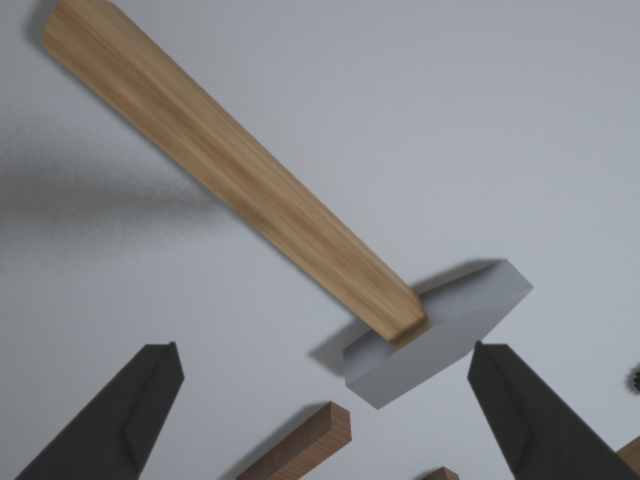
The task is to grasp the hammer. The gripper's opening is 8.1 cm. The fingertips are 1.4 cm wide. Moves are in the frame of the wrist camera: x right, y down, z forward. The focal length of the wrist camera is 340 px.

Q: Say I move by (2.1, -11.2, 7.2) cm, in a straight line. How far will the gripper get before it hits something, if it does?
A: About 12.8 cm

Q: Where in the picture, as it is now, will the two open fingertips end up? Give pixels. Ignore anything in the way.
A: (282, 81) and (447, 79)

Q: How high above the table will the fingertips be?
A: -0.6 cm

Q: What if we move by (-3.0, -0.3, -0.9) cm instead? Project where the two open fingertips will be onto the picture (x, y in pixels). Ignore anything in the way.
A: (49, 359) and (368, 358)
